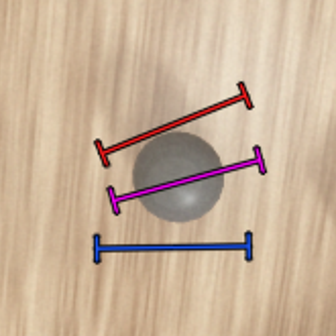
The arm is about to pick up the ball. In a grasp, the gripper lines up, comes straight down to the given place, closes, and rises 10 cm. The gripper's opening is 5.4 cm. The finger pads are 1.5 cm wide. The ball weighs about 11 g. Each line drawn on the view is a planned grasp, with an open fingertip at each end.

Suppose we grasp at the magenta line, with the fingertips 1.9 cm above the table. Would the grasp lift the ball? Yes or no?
Yes
